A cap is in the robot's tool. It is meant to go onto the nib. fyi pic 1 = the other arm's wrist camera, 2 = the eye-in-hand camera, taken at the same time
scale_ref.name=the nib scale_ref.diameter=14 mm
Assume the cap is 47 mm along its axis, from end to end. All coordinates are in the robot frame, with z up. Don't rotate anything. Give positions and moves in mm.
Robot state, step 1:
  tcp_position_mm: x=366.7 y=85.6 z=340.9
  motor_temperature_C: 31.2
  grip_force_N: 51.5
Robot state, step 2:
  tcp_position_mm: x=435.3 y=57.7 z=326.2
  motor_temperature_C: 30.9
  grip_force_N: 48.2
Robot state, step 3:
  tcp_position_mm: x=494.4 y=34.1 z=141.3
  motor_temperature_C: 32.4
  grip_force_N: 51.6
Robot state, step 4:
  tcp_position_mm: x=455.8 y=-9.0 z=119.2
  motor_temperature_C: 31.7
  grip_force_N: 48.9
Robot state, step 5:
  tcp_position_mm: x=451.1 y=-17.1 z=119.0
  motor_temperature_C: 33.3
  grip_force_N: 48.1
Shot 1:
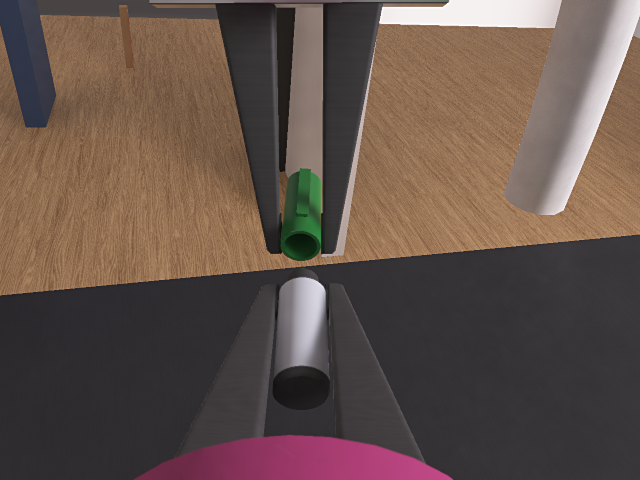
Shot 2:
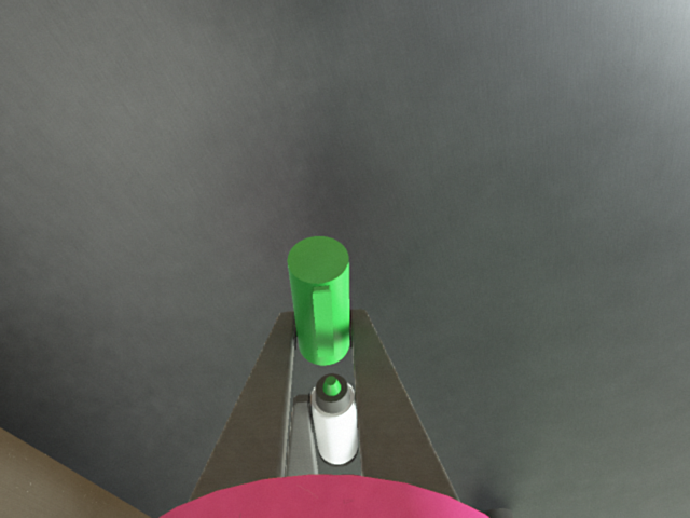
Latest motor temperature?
33.3 C
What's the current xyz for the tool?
x=451.1 y=-17.1 z=119.0
